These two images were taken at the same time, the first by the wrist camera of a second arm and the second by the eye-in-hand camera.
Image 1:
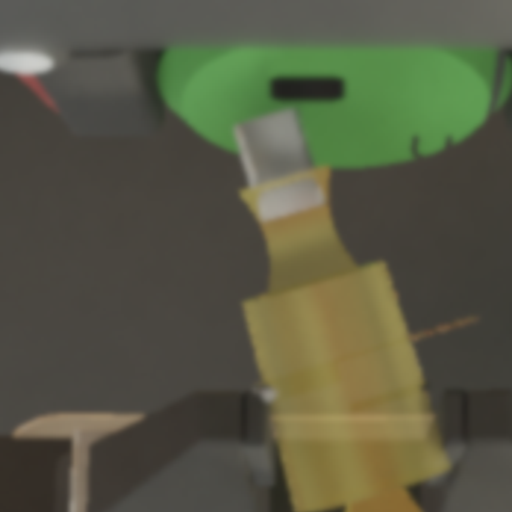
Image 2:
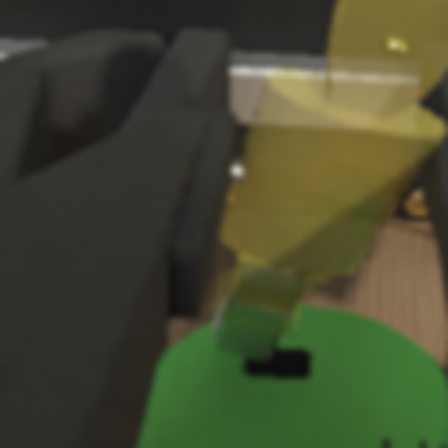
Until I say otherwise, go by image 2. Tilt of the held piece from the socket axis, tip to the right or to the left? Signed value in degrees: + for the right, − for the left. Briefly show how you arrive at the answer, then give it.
Tip at [241, 336]
30 mm back along its center line: [340, 138]
If it were straight, that would be at [249, 43]
The difference has a component of 91.3 px to the right
At about 12.12 px/mm, that's 91.3 / 12.12 = 7.5 mm
Its back end leans asin(7.5 / 30) = 14° that way, so its tip points to the left
Answer: -14
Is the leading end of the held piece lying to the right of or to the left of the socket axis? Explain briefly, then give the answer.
Tip at [241, 336], socket at [277, 362]
Gap along the axis ≈ 2.7 mm
Pushed straight in, it lands at [241, 360]
Its miss has a component of 36.7 px to the left
Scale that way ≈ 10.28 px/mm
Offset = 36.7 / 10.28 = 3.6 mm
Answer: Left
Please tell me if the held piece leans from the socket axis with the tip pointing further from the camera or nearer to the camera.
Further
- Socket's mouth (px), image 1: [307, 88]
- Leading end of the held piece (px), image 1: [266, 116]
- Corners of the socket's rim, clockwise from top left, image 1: [267, 75], [346, 75], [345, 101], [269, 101]
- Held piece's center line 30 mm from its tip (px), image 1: [361, 446]
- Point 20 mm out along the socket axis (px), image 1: [306, 309]
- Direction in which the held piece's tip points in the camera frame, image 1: [-0.28, -0.96, -0.03]
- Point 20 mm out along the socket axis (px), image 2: [285, 177]
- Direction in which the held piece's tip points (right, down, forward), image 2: [-0.31, 0.70, 0.64]
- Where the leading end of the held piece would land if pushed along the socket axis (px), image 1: [266, 89]
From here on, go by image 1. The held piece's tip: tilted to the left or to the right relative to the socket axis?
Left
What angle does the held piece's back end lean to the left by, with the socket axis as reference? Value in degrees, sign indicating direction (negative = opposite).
-17
